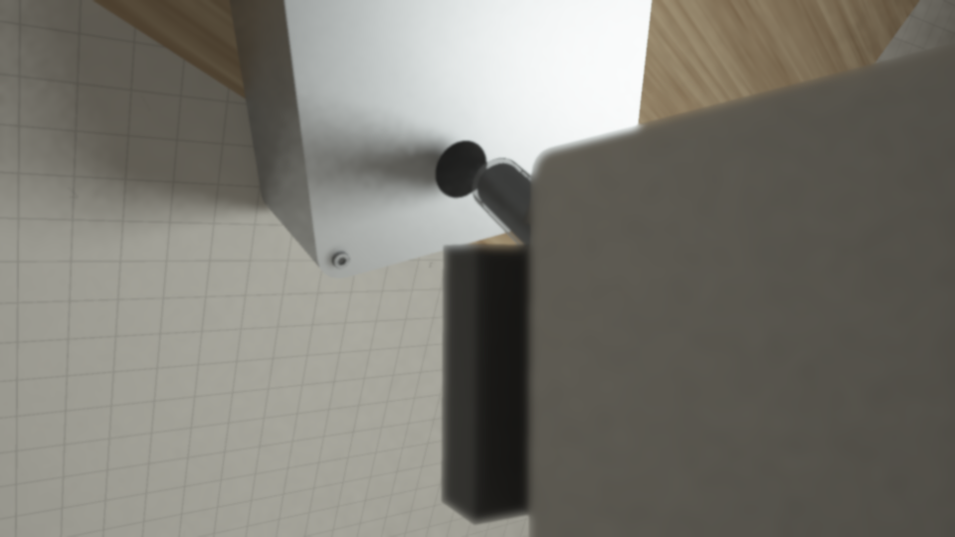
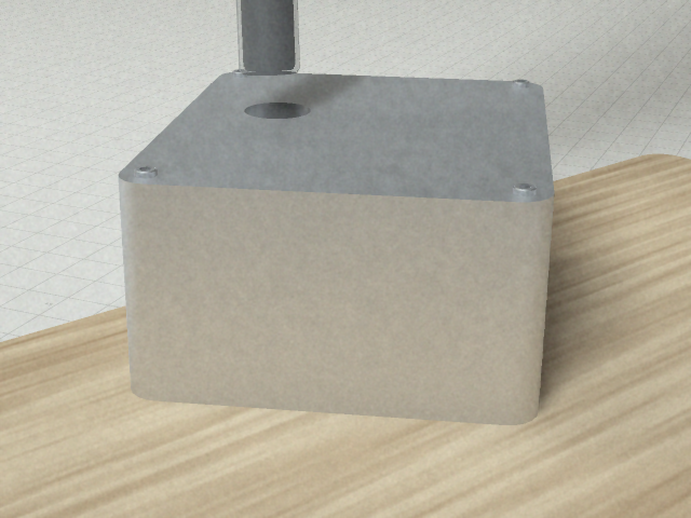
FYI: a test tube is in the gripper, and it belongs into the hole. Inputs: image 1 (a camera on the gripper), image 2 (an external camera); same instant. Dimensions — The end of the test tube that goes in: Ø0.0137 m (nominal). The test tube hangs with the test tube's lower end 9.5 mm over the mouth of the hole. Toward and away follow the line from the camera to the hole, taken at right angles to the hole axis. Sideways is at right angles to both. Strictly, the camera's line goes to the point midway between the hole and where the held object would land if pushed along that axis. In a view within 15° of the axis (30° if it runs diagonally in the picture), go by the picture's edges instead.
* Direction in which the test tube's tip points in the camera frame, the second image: [0.02, 0.98, 0.22]
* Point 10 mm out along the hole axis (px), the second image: (277, 67)

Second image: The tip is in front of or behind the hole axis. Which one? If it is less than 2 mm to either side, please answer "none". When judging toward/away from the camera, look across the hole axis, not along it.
In front
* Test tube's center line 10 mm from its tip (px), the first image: (514, 199)
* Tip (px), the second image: (269, 73)
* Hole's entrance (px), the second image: (277, 110)
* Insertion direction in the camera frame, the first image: [-0.52, -0.41, 0.75]
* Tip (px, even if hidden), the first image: (495, 182)
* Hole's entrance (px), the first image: (461, 169)
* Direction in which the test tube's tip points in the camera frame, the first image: [-0.40, -0.49, 0.78]
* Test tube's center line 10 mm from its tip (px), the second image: (267, 28)

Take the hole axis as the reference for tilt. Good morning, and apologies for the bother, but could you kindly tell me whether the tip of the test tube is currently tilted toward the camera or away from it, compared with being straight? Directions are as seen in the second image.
Toward
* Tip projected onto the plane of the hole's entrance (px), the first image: (475, 170)
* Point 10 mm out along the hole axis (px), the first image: (482, 182)
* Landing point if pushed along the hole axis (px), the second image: (270, 114)

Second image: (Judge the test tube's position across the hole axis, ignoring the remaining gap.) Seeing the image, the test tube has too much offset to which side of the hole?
The left

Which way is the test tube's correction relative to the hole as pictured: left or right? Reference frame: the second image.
Right
